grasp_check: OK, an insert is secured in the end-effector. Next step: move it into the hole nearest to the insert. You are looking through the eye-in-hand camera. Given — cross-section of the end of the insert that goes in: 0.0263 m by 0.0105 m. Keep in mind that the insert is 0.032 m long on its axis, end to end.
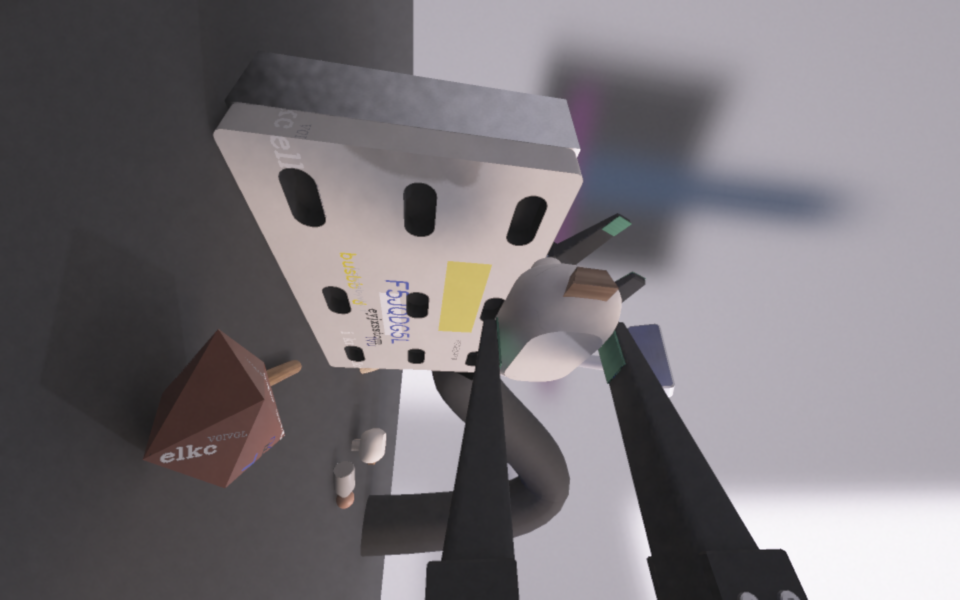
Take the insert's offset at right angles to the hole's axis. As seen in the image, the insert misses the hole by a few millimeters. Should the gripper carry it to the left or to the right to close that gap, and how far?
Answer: To the left, 1.9 mm
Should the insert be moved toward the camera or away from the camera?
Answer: toward the camera
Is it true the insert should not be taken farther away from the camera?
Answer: Yes
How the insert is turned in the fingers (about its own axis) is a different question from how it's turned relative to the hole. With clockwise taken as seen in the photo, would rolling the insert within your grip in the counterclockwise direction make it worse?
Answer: No
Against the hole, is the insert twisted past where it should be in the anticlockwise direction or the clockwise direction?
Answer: clockwise
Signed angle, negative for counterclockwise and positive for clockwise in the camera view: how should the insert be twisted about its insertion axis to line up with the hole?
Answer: -4°
